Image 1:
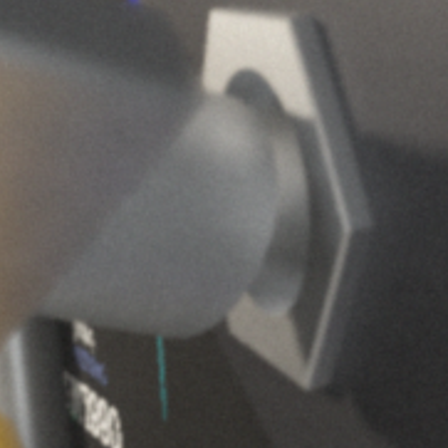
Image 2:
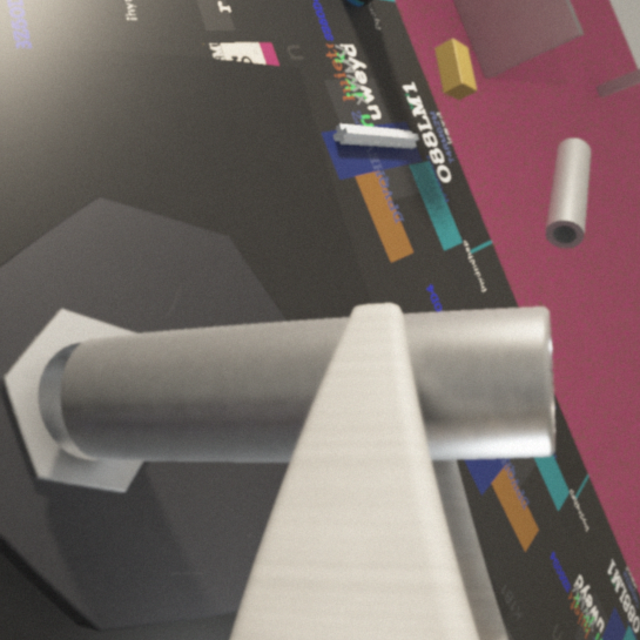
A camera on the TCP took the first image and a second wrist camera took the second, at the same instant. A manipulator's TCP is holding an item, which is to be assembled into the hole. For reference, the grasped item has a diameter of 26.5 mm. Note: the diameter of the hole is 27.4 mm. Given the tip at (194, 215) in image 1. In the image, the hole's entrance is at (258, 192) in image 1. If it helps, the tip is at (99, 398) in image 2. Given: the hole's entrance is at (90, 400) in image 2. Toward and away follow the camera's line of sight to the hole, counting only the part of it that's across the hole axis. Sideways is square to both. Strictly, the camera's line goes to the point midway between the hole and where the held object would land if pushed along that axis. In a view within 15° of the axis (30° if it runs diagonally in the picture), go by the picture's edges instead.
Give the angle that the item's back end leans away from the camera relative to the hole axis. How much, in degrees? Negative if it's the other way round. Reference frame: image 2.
21
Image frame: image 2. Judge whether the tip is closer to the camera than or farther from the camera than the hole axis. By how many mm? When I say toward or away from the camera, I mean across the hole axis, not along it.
closer, 1.2 mm
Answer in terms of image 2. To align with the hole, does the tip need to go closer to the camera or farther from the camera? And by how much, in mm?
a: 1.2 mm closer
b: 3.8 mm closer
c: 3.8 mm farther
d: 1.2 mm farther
d
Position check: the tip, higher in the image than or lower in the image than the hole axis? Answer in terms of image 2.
lower
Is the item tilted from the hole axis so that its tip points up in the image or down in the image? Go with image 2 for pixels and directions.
up
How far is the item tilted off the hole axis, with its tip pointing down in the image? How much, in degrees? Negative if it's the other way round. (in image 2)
-20
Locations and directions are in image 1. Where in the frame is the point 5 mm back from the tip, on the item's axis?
(158, 207)
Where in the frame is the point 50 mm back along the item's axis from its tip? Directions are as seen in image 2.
(293, 391)
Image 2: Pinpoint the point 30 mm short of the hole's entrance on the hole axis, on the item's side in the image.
(140, 370)
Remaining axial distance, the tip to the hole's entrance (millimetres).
8.1 mm
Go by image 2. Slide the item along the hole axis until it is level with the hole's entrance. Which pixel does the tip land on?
(88, 405)
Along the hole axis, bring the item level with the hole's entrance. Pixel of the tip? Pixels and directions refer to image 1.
(262, 202)
